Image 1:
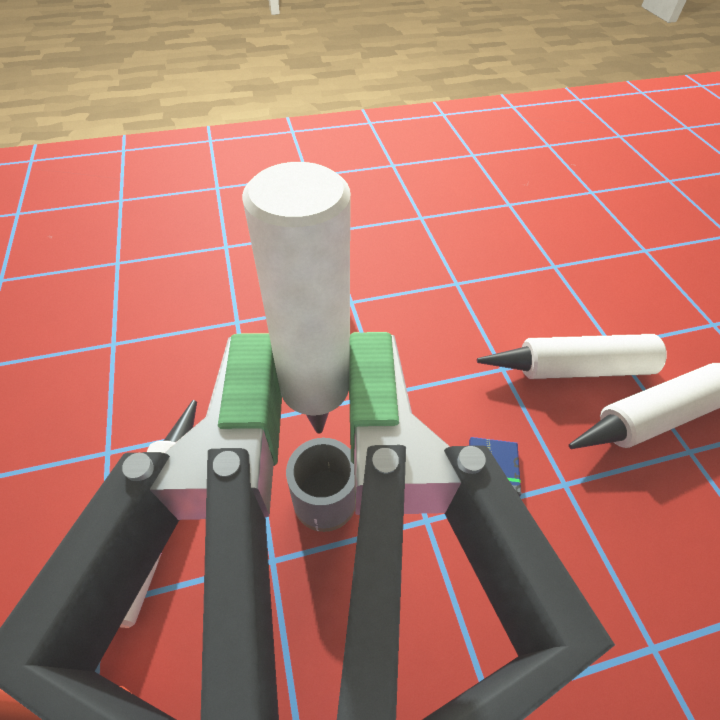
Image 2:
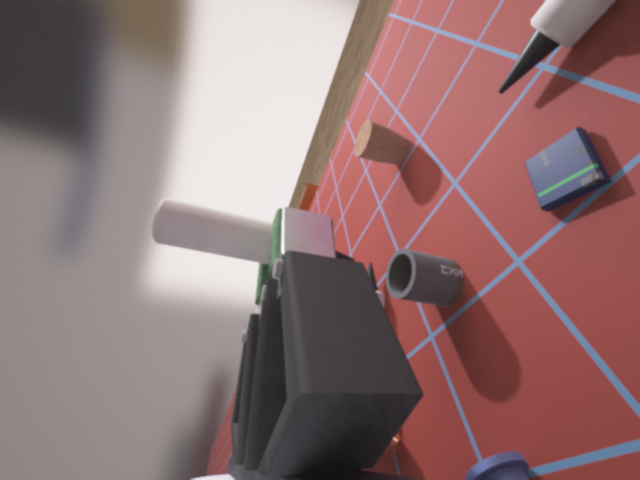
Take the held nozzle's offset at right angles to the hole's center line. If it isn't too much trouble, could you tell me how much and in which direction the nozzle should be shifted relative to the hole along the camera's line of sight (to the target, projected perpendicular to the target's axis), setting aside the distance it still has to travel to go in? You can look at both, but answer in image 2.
0.8 mm toward the camera
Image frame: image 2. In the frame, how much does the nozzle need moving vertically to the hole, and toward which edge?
1.2 mm, toward the bottom edge
